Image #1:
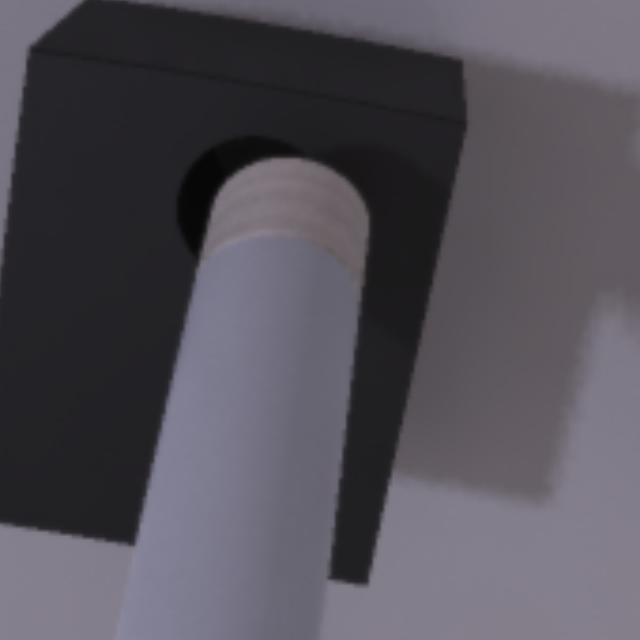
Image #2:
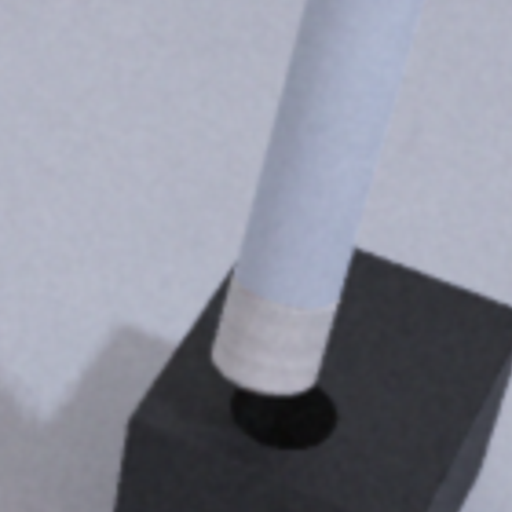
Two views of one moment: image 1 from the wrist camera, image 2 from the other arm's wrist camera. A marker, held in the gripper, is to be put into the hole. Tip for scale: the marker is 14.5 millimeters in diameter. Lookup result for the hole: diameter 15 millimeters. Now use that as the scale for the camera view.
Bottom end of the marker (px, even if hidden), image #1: [290, 218]
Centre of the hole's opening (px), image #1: [254, 210]
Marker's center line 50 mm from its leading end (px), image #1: [227, 589]
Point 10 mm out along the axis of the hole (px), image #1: [245, 238]
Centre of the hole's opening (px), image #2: [283, 410]
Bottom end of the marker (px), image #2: [261, 372]
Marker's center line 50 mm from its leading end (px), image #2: [355, 33]
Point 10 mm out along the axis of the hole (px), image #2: [295, 360]
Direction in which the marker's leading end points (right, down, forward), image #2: [-0.17, 0.87, 0.46]
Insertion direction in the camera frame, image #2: [-0.05, 0.71, 0.70]
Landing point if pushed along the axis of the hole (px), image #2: [254, 409]
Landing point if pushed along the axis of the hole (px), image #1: [296, 199]
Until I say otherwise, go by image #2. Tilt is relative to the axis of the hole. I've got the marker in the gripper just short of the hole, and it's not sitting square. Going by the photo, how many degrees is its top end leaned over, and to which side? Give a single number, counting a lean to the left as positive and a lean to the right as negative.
-3°
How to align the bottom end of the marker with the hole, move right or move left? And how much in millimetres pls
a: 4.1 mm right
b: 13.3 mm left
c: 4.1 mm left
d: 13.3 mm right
a
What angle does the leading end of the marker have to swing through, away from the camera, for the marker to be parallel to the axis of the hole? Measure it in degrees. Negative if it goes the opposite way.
+18
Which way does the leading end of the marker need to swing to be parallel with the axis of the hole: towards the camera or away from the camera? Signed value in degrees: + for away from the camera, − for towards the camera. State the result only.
+18
